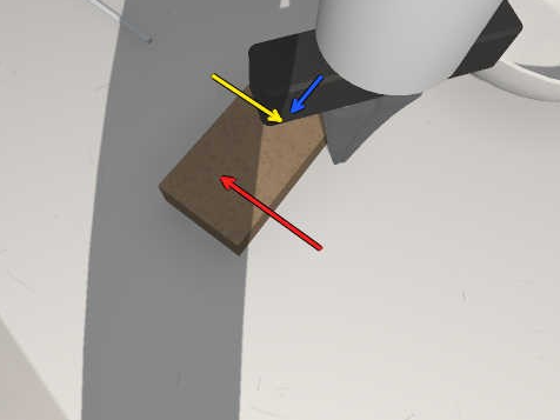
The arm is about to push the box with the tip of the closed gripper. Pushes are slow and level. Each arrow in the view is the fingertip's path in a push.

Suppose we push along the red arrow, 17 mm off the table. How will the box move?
It slides, and turns clockwise by about 30° (seen from above).
